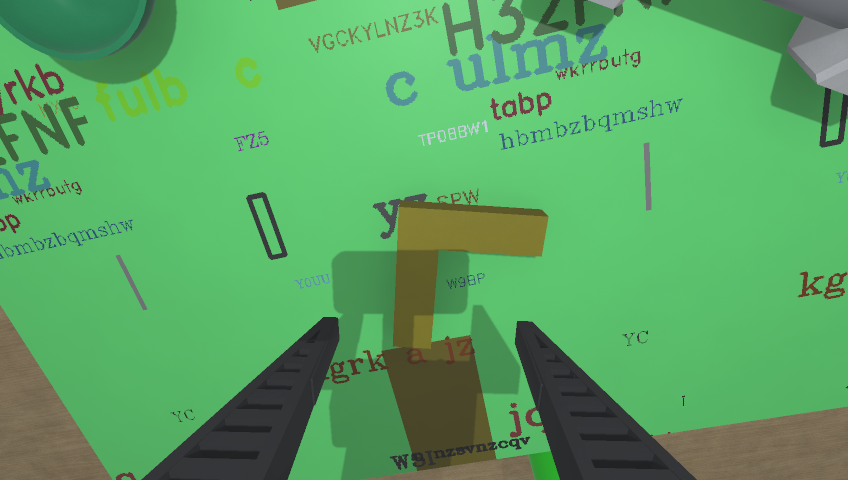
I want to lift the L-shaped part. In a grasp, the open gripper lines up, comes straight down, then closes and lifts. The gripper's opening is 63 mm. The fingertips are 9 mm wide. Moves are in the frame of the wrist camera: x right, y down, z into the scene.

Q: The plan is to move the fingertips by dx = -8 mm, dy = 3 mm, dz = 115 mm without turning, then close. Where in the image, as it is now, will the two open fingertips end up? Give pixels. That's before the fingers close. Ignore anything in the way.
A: [363, 294] and [462, 296]

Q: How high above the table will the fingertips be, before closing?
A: 9 mm

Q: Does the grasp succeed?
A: Yes
